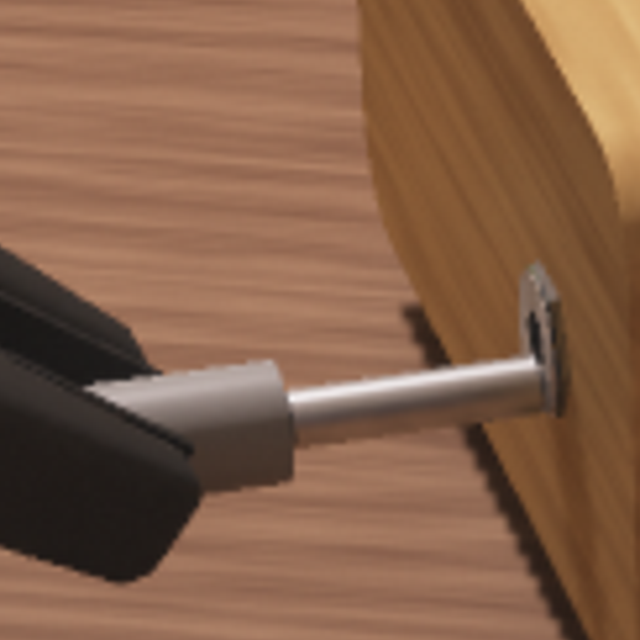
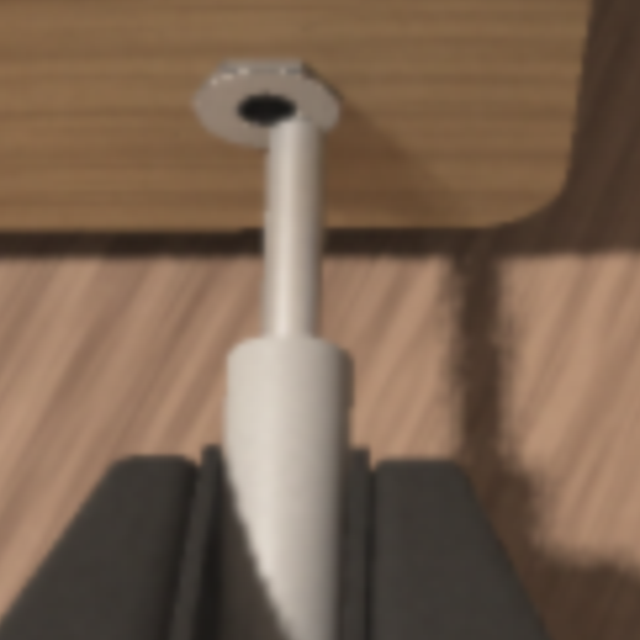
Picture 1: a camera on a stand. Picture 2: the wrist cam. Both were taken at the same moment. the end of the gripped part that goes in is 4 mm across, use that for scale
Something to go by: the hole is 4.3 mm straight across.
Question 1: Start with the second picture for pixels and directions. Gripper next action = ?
Move the gripped part 2.2 mm left and 1.9 mm to the near side. Then guide it straight in.

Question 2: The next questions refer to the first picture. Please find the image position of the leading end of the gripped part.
[543, 384]

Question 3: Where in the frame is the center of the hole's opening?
[536, 342]

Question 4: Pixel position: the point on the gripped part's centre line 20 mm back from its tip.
[250, 426]

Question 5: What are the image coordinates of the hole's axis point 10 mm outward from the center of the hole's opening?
[391, 362]

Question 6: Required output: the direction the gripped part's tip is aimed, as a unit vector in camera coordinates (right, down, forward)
[0.93, -0.16, 0.32]

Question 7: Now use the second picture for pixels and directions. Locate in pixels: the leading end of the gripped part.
[298, 128]

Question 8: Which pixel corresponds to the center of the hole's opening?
[267, 110]

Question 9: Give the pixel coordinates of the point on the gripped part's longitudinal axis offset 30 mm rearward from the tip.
[285, 536]

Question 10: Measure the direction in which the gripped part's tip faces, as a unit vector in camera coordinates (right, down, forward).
[0.00, -0.92, 0.40]

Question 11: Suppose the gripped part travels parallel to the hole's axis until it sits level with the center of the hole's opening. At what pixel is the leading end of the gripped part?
[298, 126]

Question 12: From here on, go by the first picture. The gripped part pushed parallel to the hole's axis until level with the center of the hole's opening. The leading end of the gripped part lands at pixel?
[545, 383]
